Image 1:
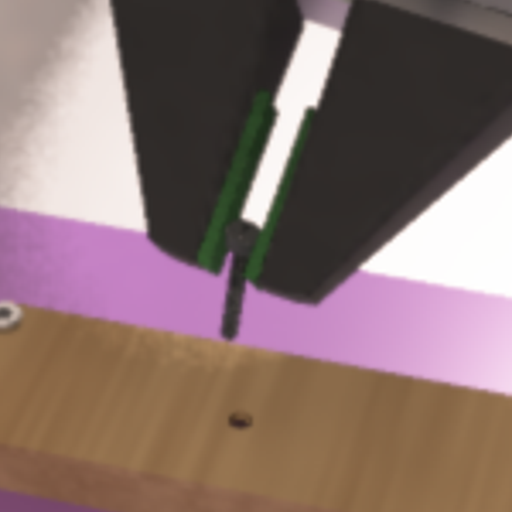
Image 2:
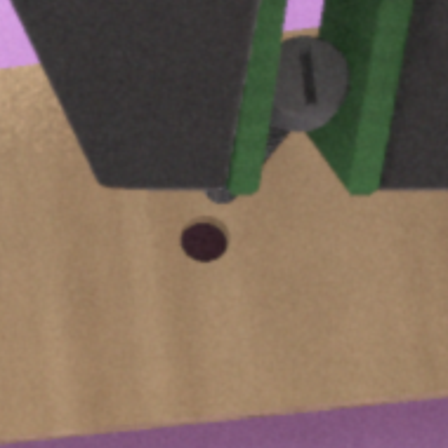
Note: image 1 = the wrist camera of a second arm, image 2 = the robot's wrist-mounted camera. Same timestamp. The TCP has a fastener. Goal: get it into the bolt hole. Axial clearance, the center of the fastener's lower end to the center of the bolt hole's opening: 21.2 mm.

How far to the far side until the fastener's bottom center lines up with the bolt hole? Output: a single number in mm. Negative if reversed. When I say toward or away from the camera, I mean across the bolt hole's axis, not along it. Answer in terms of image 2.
2.5
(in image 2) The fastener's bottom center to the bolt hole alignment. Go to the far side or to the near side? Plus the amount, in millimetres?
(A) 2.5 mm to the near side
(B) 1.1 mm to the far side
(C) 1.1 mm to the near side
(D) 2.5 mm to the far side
D
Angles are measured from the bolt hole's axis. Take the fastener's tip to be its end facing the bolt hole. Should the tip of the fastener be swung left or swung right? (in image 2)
It should be swung right.
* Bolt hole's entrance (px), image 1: (240, 420)
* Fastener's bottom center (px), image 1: (229, 334)
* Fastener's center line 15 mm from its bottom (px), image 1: (239, 266)
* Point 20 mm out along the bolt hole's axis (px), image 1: (238, 331)
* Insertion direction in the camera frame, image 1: [0.01, 0.66, 0.75]
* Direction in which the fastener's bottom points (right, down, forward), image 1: [-0.12, 0.60, 0.79]
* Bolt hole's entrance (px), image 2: (204, 238)
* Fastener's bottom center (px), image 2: (221, 186)
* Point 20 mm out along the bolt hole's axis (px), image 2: (228, 161)
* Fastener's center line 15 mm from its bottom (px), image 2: (275, 117)
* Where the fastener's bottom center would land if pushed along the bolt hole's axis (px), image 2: (196, 265)
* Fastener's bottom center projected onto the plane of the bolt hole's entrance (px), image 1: (231, 428)
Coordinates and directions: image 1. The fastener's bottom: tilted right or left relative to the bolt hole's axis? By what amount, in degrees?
Left, 7 degrees
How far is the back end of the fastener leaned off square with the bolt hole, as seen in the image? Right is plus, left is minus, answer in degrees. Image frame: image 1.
7°
